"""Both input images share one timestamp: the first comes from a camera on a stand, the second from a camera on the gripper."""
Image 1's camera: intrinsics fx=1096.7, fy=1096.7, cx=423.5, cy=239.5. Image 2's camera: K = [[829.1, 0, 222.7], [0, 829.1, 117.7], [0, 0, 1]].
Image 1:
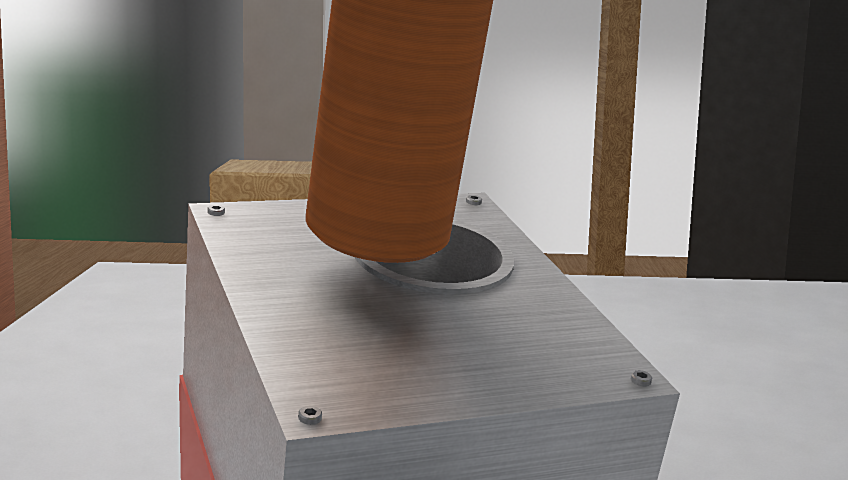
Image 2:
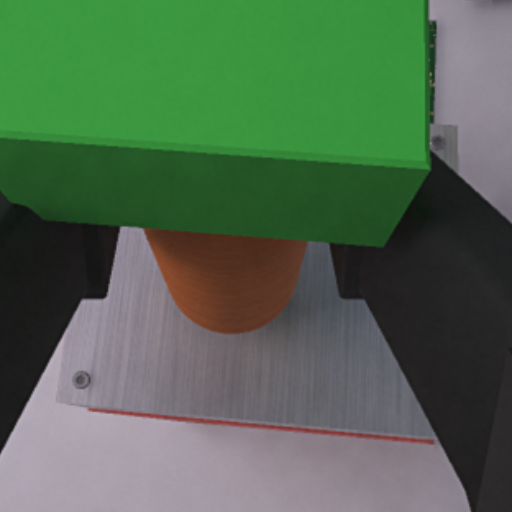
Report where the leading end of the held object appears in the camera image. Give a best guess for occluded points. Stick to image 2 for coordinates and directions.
(231, 267)
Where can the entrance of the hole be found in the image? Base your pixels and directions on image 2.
(213, 206)
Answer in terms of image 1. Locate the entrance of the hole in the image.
(433, 249)
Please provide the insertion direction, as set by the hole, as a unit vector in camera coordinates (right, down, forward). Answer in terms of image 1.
[-0.12, 0.90, 0.43]
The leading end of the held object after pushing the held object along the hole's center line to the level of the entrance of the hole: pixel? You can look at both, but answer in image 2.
(232, 273)
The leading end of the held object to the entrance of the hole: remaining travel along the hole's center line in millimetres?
8 mm
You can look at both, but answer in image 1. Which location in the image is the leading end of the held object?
(376, 234)
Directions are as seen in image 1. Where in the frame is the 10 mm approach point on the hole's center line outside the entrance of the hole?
(439, 210)
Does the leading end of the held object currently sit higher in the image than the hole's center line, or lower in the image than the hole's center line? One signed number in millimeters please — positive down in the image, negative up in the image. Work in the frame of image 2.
17
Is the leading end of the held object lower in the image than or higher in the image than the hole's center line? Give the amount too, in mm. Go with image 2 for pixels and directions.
Lower, 17 mm
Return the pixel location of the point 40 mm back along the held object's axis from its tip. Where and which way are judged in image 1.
(404, 54)
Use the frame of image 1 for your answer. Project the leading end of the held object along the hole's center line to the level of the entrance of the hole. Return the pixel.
(373, 266)
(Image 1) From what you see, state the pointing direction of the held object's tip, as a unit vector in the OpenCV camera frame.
[-0.16, 0.90, 0.41]
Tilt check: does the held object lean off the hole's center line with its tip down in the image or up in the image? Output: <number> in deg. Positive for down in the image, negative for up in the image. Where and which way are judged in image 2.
2
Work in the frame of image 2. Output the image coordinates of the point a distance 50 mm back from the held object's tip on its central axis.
(227, 205)
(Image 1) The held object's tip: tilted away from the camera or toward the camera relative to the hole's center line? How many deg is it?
Toward, 1 degree
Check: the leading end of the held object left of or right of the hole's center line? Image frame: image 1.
Left
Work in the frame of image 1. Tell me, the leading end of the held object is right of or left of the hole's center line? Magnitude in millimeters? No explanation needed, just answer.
Left, 13 mm
